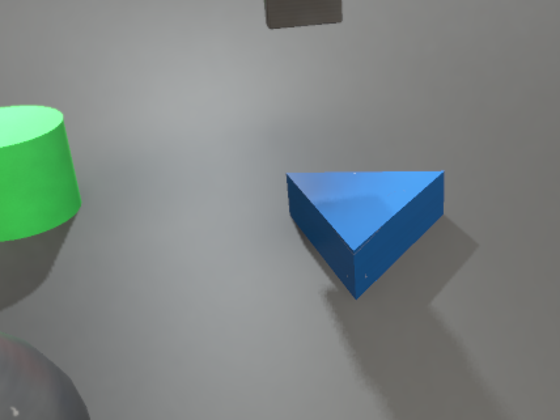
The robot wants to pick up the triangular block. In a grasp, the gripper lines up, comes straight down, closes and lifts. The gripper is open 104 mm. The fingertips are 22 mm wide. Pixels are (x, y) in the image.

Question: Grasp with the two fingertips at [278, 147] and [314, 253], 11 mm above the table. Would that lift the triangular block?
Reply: No.
